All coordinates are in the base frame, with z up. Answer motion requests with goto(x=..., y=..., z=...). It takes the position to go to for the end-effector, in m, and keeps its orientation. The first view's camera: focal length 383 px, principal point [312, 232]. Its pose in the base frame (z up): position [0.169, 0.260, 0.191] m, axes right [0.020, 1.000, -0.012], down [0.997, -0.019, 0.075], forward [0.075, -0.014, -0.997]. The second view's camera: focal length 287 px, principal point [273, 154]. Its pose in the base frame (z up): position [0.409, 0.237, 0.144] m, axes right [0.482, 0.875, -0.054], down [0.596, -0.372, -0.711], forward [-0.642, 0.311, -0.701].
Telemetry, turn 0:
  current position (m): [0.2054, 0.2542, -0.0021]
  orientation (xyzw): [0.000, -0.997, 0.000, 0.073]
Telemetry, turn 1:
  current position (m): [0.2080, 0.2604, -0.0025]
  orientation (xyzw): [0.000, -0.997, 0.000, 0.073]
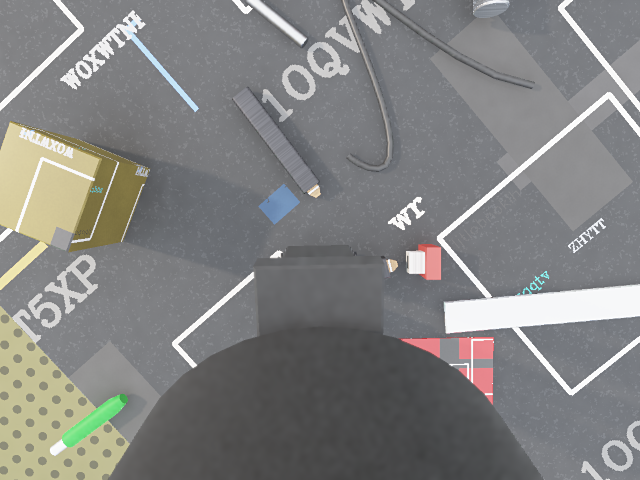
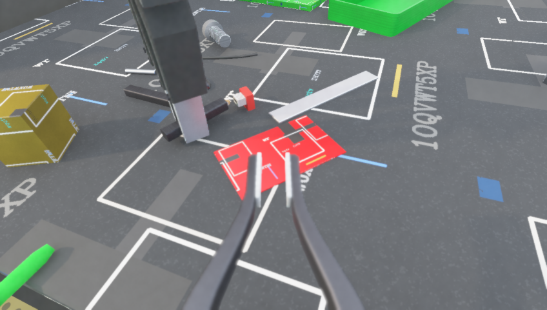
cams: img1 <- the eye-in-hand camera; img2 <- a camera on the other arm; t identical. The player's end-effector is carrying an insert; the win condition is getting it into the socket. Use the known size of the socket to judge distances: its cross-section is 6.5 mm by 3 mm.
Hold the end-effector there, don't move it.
goto(x=0.2080, y=0.2604, z=-0.0025)

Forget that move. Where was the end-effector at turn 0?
[0.2054, 0.2542, -0.0021]
